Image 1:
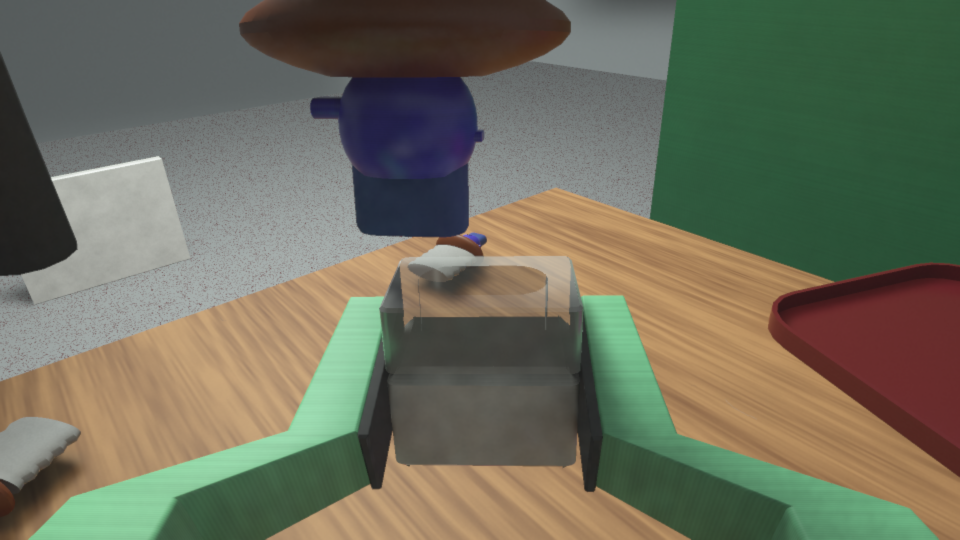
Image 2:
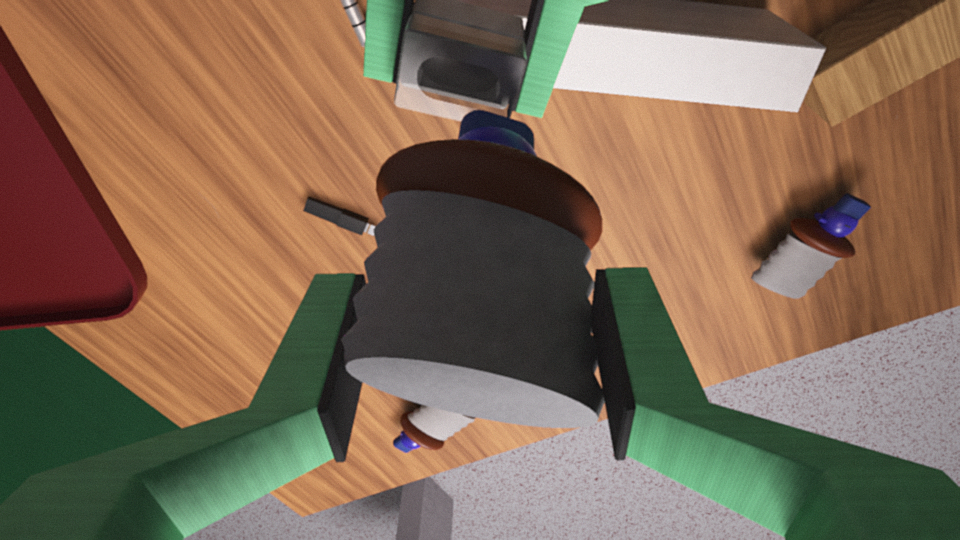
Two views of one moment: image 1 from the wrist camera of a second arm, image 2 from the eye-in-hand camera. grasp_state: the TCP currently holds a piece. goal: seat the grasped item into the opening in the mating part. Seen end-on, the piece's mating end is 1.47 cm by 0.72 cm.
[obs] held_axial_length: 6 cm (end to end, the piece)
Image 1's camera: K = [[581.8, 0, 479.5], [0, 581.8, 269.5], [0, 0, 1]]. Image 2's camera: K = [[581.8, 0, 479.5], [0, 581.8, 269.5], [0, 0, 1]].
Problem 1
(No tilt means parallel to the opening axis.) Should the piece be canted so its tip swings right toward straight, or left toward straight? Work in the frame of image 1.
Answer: Right

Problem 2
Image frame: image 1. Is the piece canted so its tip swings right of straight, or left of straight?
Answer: Left

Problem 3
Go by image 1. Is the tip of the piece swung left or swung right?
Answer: It's swung left.

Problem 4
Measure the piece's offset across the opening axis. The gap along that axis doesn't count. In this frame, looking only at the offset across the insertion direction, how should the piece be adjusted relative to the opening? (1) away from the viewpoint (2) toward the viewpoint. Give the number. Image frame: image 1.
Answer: 2

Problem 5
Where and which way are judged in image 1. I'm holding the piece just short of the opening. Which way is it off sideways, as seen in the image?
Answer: Left.

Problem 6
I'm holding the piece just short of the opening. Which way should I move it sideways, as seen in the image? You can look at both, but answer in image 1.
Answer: Right.

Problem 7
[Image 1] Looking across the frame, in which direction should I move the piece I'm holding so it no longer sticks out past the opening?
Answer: To the right.

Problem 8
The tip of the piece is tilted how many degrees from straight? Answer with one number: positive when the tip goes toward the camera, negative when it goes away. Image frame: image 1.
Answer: +4°
